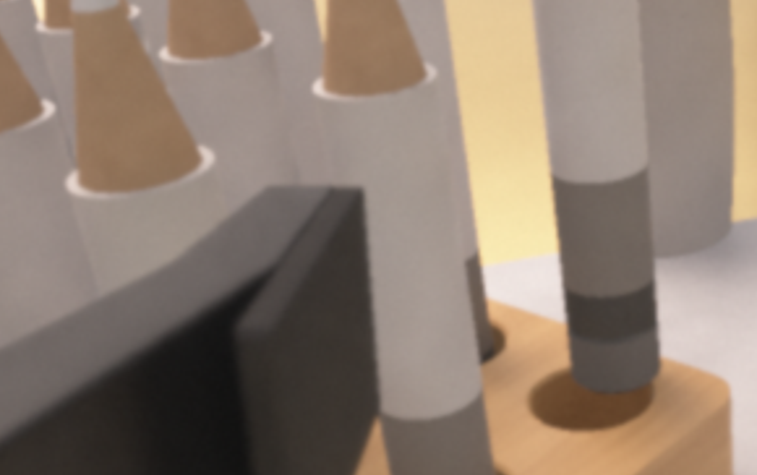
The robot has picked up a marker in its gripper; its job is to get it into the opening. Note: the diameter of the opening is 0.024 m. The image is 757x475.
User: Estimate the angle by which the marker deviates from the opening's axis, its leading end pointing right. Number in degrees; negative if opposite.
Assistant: 0

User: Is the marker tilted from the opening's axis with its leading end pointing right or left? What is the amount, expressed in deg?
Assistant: 0 degrees

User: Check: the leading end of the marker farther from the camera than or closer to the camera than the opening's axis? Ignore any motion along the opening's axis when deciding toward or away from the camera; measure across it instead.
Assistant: farther

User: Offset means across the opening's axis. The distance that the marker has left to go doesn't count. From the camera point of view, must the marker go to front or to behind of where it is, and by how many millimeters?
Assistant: To front, 5 mm

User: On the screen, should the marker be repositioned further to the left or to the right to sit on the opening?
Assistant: It should be repositioned further to the left.

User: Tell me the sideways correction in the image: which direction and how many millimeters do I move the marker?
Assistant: Left, 5 mm
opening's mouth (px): (590, 395)
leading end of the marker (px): (616, 372)
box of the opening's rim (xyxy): [530, 364, 651, 429]
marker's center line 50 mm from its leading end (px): (595, 134)
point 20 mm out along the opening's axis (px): (581, 306)
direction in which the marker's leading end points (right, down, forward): [0.08, 0.87, 0.49]
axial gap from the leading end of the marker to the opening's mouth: 2 mm
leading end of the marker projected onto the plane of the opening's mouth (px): (616, 379)
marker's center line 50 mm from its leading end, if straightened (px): (595, 134)
